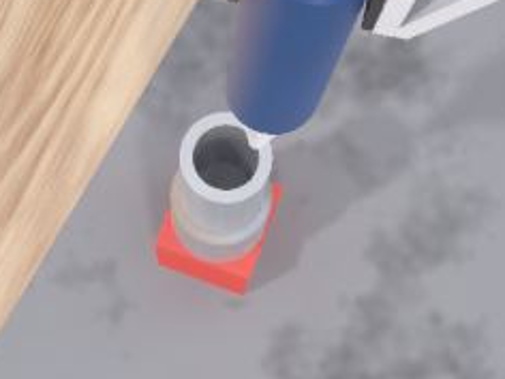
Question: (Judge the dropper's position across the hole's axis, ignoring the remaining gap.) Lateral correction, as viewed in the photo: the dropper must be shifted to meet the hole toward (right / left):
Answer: Left
